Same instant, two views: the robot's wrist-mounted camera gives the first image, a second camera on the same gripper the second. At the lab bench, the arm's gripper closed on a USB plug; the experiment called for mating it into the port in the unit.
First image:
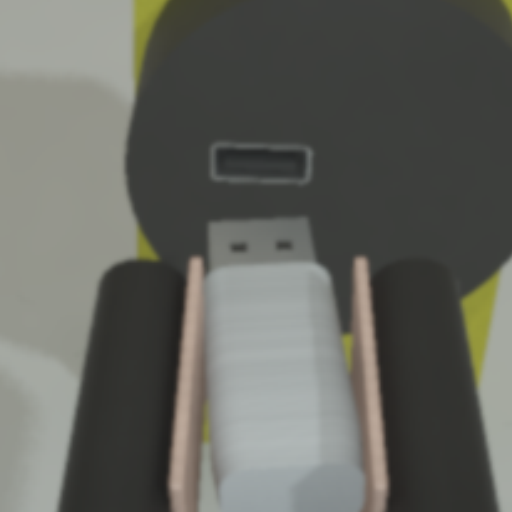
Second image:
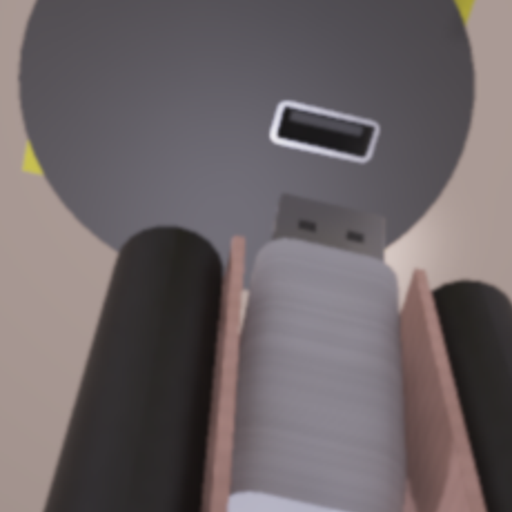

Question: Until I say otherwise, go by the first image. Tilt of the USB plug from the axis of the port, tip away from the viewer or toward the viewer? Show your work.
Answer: If it were straight, the USB plug would be seen about 37° from end-on
It's seen about 36° from end-on
Its back end leans 37 - 36 = 1° toward the viewer, so its tip points away from the viewer
Answer: away
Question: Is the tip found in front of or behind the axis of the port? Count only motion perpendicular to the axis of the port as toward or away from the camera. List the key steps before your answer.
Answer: The first image: tip at (258, 233), port at (260, 163)
The second image: tip at (328, 219), port at (325, 132)
Let g be the gap along the axis, d the offset away from the first image's camera, and s the offset to the right in the first image
s ≈ -0.1 mm
In the first image it looks 8.6 mm out along the axis: 0.56 g + 0.83 d = 8.6
In the second image it looks 9.9 mm out along the axis: 0.45 g - 0.84 d - 0.3 s = 9.9
Solving: g = 18.3 mm, d = -2.0 mm
Answer: in front
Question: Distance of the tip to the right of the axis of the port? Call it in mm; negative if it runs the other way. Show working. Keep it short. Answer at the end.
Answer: Tip at (258, 233), port at (260, 163)
Gap along the axis ≈ 18.2 mm
Pushed straight in, it lands at (260, 151)
Its miss has a component of 1.1 px to the left
Scale that way ≈ 7.45 px/mm
Offset = 1.1 / 7.45 = 0.1 mm
Answer: -0.1
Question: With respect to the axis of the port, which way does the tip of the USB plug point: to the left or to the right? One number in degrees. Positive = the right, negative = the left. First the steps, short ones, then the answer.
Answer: Tip at (258, 233)
30 mm back along its center line: (279, 403)
If it were straight, that would be at (254, 410)
The difference has a component of 25.5 px to the right
At about 9.92 px/mm, that's 25.5 / 9.92 = 2.6 mm
Its back end leans asin(2.6 / 30) = 5° that way, so its tip points to the left
Answer: -5
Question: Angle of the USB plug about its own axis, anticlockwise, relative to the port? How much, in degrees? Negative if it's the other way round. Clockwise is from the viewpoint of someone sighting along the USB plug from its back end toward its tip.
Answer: 2
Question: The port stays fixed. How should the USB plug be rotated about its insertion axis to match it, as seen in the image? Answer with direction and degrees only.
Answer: clockwise 2 degrees
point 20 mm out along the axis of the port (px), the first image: (258, 255)
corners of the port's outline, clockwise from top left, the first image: (214, 145), (308, 149), (306, 180), (213, 177)
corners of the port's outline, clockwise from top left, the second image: (283, 103), (377, 125), (366, 159), (273, 138)
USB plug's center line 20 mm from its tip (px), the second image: (319, 335)
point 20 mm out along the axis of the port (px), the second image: (332, 213)
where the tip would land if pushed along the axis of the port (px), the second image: (322, 145)
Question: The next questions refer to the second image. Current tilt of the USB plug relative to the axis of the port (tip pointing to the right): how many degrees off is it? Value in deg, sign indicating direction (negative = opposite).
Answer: 5
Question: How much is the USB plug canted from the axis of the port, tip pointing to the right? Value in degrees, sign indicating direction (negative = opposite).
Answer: 5
